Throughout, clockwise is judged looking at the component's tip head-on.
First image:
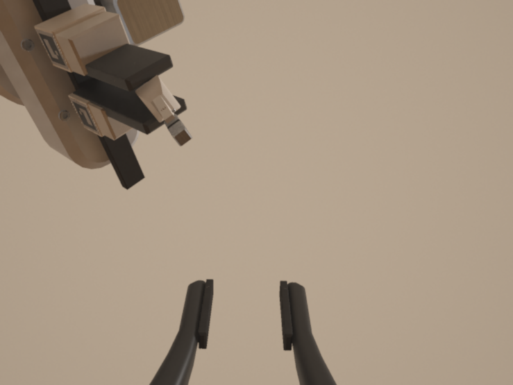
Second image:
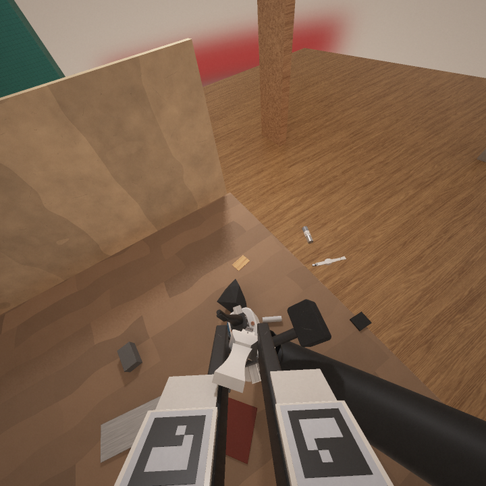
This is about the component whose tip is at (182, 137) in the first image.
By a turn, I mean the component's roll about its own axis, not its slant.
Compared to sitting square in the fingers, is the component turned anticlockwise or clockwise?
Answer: Anticlockwise
